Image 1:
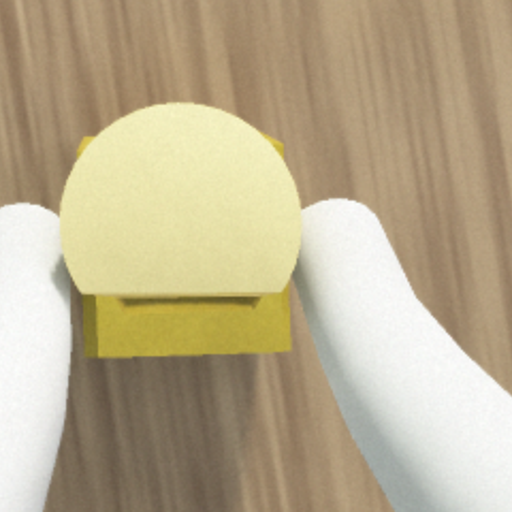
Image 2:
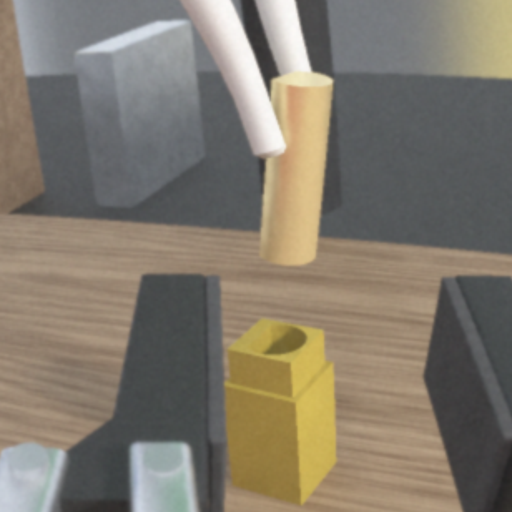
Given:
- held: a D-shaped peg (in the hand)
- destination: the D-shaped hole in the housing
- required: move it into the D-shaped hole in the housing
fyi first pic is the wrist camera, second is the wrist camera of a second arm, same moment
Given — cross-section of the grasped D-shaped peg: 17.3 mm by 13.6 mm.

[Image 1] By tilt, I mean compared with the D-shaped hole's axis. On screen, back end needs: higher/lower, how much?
Lower, 8°
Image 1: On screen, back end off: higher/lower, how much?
Higher, 8°
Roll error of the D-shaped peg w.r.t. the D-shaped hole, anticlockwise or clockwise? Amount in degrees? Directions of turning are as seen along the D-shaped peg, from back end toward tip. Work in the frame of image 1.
Clockwise, 1°
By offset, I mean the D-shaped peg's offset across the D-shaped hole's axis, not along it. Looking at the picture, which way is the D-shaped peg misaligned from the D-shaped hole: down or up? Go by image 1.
Up
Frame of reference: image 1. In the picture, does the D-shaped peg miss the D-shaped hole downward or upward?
It misses upward in the picture.
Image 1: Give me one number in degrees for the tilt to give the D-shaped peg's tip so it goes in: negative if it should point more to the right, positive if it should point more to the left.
+2°
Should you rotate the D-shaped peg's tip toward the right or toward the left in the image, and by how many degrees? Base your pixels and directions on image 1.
Toward the left, 2°
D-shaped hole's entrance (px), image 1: (187, 262)
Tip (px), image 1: (185, 247)
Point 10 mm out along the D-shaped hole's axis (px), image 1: (190, 273)
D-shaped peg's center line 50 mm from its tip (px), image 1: (180, 224)
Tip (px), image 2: (286, 252)
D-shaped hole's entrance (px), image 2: (275, 339)
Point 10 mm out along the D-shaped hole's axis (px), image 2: (273, 310)
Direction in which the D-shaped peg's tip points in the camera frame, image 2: [-0.04, 0.87, 0.50]
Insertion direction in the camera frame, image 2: [0.11, 0.89, 0.45]
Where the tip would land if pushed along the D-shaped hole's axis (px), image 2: (291, 340)
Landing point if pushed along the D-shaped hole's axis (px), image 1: (176, 220)
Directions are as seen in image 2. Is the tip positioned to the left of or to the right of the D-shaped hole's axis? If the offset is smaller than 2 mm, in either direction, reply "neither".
Right
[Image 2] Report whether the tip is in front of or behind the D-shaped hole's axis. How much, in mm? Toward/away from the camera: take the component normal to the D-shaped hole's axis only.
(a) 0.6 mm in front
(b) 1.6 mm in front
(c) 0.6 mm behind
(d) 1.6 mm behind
b
